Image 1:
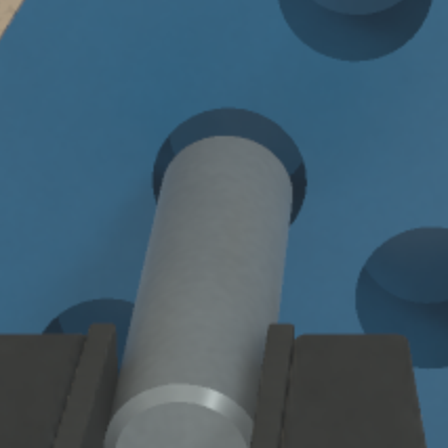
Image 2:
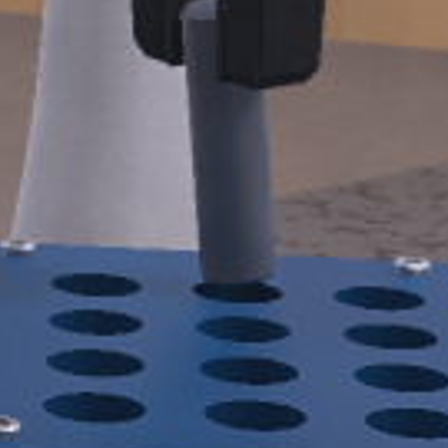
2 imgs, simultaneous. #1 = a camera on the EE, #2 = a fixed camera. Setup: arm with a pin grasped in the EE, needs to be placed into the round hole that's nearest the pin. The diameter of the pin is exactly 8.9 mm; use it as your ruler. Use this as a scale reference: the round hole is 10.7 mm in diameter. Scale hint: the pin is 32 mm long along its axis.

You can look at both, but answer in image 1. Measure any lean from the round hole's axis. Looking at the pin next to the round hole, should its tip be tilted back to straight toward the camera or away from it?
Its tip should be tilted back away from the camera.
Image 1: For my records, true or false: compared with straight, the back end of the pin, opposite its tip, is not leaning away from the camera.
False
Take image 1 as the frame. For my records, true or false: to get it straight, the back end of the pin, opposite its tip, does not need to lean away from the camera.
True
